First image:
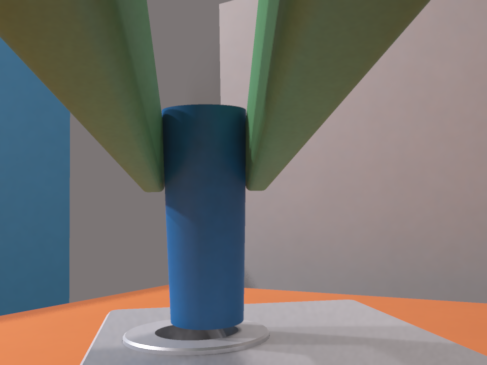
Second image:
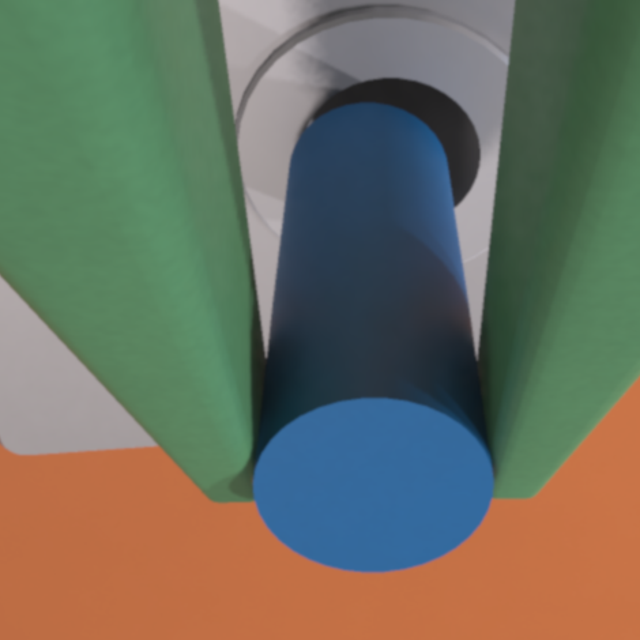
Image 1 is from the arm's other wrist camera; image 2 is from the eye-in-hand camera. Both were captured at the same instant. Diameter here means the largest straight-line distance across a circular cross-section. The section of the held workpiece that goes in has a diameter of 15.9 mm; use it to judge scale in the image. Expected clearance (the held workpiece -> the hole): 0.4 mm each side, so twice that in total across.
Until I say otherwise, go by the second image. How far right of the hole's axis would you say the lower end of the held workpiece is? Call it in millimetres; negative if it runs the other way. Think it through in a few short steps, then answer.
Tip at [368, 175], hole at [391, 157]
Gap along the axis ≈ 1.9 mm
Pushed straight in, it lands at [368, 163]
Its miss has a component of 22.7 px left
Scale that way ≈ 10.83 px/mm
Offset = 22.7 / 10.83 = 2.1 mm
Final answer: -2.1
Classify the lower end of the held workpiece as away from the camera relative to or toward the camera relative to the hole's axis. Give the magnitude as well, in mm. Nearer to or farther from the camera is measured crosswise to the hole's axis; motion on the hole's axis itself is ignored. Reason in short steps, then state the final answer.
The second image: tip at [368, 175], hole at [391, 157]
The first image: tip at [207, 320], hole at [196, 330]
Let g be the gap along the axis, d the offset away from the second image's camera, and s the offset to the right in the second image
s ≈ -2.1 mm
In the second image it looks 1.5 mm out along the axis: 0.55 g + 0.83 d + 0.01 s = 1.5
In the first image it looks 2.0 mm out along the axis: 0.98 g + 0.21 d = 2.0
Solving: g = 1.9 mm, d = 0.6 mm
Final answer: 0.6 mm away
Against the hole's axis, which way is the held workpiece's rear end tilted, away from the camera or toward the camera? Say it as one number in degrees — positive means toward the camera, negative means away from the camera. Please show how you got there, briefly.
Tip at [368, 175]
30 mm back along its center line: [372, 381]
If it were straight, that would be at [371, 399]
The difference has a component of 17.2 px toward the camera
At about 9.58 px/mm, that's 17.2 / 9.58 = 1.8 mm
Its rear end leans asin(1.8 / 30) = 3° that way, so its tip points away from the camera
Final answer: 3
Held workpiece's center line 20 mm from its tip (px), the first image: [205, 220]
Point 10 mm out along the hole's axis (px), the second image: [393, 222]
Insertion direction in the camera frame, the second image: [-0.06, -0.72, 0.69]
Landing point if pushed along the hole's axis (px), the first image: [207, 329]
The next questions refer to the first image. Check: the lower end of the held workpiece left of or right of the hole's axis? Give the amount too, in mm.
2.1 mm right
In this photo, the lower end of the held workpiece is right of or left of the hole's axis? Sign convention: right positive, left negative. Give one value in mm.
2.1
